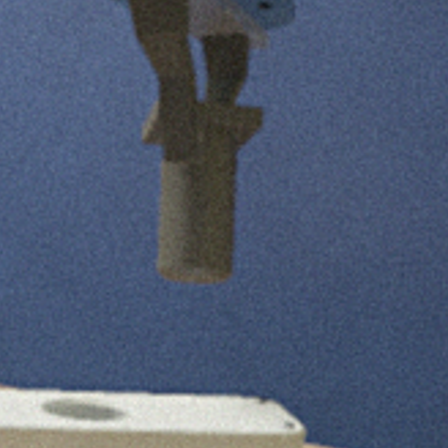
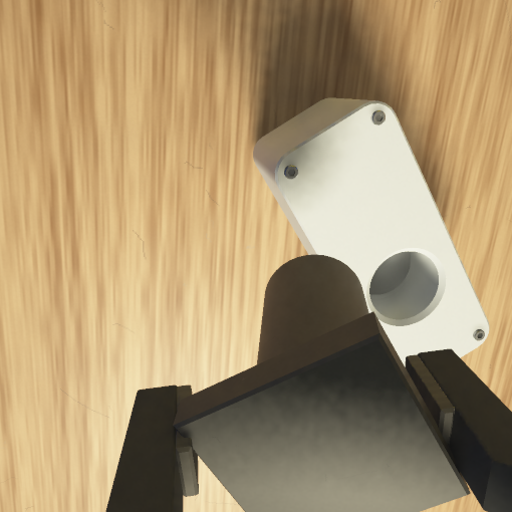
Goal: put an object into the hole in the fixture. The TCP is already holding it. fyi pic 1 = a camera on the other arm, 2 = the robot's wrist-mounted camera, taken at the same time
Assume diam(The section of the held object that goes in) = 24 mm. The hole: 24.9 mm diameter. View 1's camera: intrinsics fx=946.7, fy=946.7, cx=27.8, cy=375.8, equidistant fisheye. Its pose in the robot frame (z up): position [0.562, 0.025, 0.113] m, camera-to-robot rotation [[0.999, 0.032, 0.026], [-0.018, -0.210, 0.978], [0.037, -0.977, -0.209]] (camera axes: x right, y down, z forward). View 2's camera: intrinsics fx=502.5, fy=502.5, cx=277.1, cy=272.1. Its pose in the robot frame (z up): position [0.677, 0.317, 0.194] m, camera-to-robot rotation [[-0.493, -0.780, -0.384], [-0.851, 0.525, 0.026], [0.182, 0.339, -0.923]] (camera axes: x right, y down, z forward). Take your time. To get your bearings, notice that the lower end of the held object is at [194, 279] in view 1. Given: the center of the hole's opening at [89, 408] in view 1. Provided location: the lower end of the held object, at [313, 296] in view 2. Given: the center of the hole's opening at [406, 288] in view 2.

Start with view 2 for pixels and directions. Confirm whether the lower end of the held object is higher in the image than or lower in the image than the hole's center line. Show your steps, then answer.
Tip at [313, 296], hole at [406, 288]
Gap along the axis ≈ 35.6 mm
Pushed straight in, it lands at [285, 252]
Its miss has a component of 43.8 px up in the image
Scale that way ≈ 2.91 px/mm
Offset = 43.8 / 2.91 = 15.1 mm
So: higher
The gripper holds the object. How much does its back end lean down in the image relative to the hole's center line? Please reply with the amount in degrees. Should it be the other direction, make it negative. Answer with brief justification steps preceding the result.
Tip at [313, 296]
50 mm back along its center line: [324, 446]
If it were straight, that would be at [394, 420]
The difference has a component of 23.8 px down in the image
At about 5.36 px/mm, that's 23.8 / 5.36 = 4.4 mm
Its back end leans asin(4.4 / 50) = 5° that way, so its tip points up in the image
So: 5
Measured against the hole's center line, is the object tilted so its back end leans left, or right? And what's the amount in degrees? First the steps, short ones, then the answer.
Tip at [313, 296]
50 mm back along its center line: [324, 446]
If it were straight, that would be at [394, 420]
The difference has a component of 65.4 px left
At about 6.22 px/mm, that's 65.4 / 6.22 = 10.5 mm
Its back end leans asin(10.5 / 50) = 12° that way, so its tip points right
So: left, 12 deg
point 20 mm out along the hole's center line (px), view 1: [92, 340]
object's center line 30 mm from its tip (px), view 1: [198, 186]
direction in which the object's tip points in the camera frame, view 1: [-0.06, 1.00, -0.02]
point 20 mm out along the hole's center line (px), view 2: [434, 312]
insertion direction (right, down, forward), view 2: [-0.18, -0.34, 0.92]
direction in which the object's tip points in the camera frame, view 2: [0.03, -0.43, 0.90]
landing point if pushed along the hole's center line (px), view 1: [187, 390]
